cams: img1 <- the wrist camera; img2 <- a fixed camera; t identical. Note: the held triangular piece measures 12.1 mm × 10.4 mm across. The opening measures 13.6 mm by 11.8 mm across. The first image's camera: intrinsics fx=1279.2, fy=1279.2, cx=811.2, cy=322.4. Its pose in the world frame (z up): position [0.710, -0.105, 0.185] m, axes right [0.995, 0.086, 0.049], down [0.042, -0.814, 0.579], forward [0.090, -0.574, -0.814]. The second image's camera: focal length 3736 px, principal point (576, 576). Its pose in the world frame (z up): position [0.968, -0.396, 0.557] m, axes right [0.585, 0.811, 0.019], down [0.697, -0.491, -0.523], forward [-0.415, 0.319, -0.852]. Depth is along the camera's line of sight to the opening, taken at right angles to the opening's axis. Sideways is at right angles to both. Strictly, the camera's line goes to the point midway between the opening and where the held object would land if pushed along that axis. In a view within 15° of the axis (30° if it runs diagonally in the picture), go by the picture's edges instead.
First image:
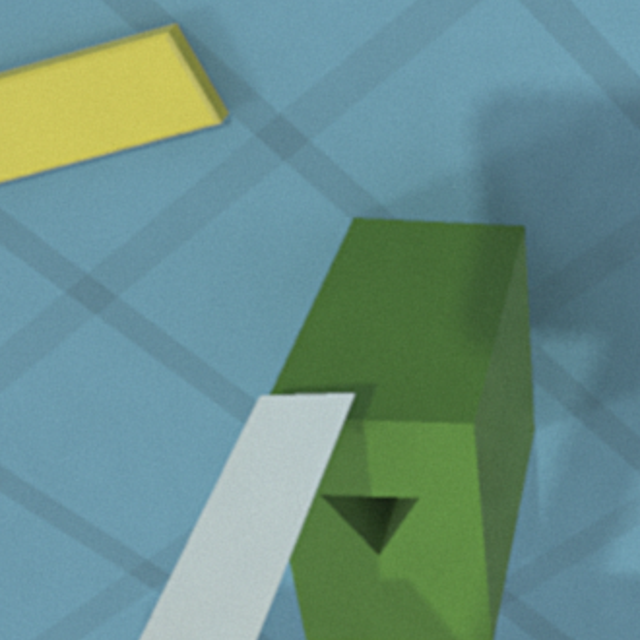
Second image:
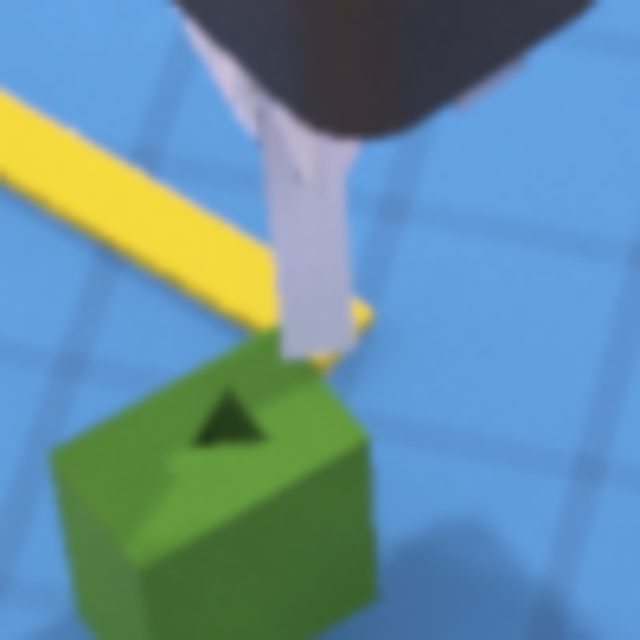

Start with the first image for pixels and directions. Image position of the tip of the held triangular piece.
(313, 415)

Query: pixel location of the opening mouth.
(373, 516)

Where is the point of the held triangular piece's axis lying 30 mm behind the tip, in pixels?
(238, 589)

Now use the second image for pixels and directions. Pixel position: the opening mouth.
(229, 425)

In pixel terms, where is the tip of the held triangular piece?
(316, 337)

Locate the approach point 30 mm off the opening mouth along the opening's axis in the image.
(217, 317)

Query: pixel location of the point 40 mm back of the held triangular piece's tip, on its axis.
(303, 188)

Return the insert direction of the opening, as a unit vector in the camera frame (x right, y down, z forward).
[-0.02, 0.52, 0.85]

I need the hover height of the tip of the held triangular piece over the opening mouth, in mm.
2.5 mm

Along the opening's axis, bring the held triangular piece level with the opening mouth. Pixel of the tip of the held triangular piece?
(317, 346)

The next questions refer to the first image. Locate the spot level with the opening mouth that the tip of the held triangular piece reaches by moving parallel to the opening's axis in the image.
(318, 403)

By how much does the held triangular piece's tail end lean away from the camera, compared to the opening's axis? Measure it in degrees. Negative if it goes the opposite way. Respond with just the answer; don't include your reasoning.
1

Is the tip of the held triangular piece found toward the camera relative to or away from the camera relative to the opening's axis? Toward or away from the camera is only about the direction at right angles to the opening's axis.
toward

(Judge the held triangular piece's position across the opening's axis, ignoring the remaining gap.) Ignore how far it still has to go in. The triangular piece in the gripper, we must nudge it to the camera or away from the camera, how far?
Away from the camera, 17.2 mm.

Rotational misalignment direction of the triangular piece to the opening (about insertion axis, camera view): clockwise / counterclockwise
counterclockwise

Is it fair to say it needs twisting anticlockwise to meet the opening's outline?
No

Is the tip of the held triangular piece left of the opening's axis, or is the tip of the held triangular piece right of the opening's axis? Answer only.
left

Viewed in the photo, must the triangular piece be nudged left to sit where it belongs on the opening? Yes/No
No
